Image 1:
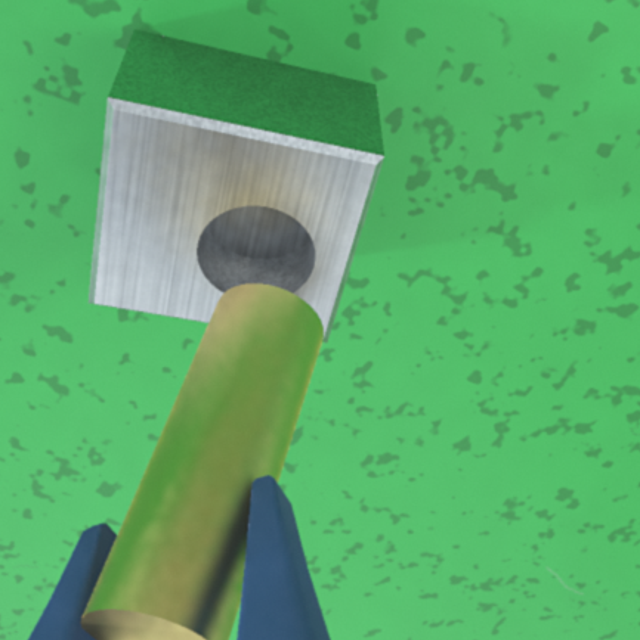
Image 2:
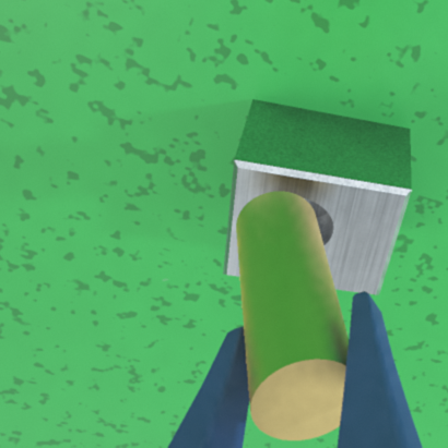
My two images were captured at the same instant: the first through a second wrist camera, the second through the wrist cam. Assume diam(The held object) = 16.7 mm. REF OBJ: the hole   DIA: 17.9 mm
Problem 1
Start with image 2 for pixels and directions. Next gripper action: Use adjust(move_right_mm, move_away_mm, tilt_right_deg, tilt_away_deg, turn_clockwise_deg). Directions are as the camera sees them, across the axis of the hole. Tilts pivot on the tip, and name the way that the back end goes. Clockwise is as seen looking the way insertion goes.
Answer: adjust(3.7, 6.5, -11, 13, 0)
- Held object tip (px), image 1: (270, 322)
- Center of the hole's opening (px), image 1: (256, 255)
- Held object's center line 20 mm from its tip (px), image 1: (230, 430)
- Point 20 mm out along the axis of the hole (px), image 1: (249, 341)
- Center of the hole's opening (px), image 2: (294, 226)
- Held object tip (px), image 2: (276, 225)
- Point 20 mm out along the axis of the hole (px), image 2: (282, 293)
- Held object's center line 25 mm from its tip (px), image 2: (289, 298)
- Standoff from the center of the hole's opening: 7.3 mm
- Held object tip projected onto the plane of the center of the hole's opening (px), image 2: (281, 202)
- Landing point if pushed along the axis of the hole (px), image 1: (271, 293)

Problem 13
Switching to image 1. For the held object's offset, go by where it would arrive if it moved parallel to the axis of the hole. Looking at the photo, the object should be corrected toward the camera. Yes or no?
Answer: Yes

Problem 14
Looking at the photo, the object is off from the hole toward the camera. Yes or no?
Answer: No
